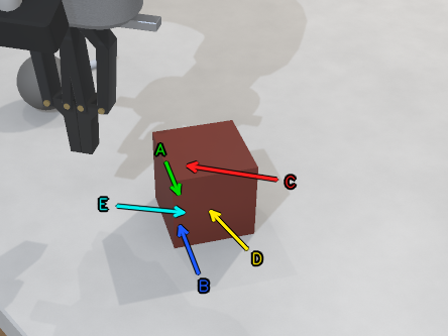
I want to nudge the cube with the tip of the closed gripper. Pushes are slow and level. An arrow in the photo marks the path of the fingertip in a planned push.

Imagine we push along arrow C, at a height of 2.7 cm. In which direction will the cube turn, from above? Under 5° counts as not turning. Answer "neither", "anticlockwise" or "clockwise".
anticlockwise
